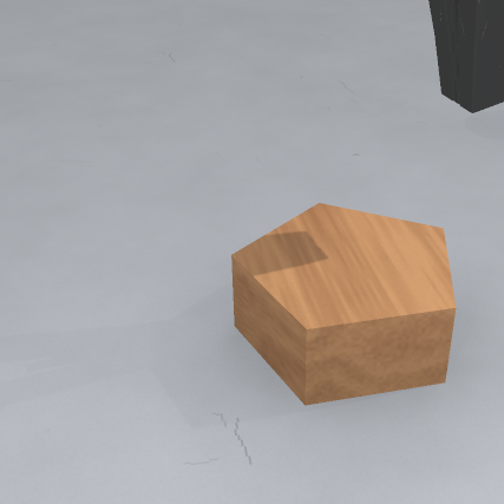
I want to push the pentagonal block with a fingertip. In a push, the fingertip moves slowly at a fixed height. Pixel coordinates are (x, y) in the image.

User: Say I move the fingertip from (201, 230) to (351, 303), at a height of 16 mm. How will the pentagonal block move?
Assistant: It slides, and turns counterclockwise by about 20° (seen from above).
